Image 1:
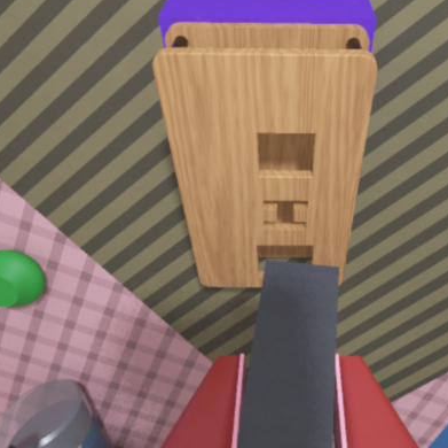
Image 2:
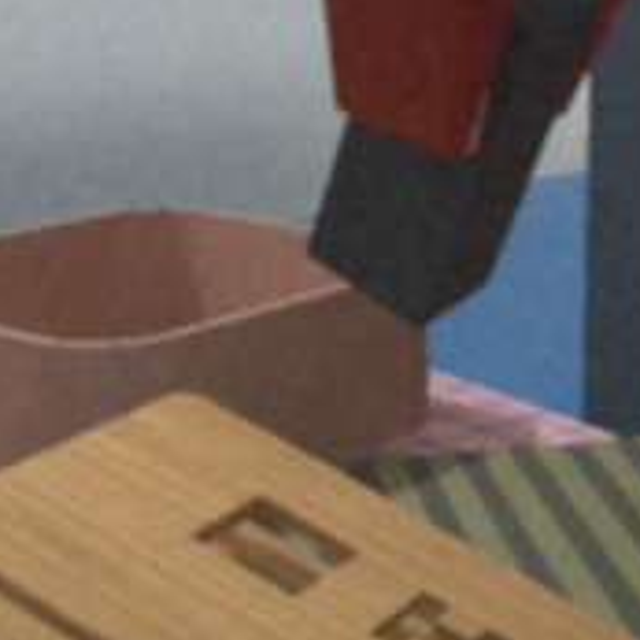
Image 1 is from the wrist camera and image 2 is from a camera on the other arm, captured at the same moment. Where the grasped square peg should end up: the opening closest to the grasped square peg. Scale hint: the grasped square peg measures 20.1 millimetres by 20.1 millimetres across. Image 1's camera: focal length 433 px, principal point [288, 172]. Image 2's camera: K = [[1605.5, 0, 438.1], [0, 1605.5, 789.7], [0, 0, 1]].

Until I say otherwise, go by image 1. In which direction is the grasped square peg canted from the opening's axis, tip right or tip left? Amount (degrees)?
right, 6.2 deg
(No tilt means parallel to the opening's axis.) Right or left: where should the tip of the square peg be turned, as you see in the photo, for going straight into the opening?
left
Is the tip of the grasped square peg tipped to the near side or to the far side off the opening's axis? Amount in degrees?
near side, 7.4 deg
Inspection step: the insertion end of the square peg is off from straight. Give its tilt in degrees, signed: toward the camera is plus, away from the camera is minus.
7.4°
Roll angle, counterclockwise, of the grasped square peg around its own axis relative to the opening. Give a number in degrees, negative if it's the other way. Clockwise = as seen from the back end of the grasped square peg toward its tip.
0.7
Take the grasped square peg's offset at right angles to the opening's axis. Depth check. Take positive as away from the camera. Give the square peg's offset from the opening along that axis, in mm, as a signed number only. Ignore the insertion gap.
+5.8
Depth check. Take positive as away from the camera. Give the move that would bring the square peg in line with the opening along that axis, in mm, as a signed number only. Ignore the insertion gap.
-5.8
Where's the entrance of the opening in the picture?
[285, 156]
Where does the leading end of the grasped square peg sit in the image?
[301, 280]
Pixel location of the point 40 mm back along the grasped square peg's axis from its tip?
[286, 439]
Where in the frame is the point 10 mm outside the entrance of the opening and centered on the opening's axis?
[285, 175]
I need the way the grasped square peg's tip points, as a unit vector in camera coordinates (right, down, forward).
[0.11, -0.76, 0.64]
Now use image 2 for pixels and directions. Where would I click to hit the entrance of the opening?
[278, 543]
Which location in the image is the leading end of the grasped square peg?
[398, 269]
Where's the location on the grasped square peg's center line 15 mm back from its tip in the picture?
[431, 178]
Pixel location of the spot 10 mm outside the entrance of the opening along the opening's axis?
[291, 491]
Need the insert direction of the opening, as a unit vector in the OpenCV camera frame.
[-0.27, 0.73, 0.63]
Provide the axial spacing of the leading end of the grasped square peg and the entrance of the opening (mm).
48.9 mm
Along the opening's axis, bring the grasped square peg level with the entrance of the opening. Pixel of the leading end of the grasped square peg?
[323, 549]
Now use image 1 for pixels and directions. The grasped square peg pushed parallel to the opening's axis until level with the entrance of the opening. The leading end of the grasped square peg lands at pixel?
[299, 168]
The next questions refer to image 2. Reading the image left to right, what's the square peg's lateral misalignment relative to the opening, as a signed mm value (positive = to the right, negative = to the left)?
+7.3 mm
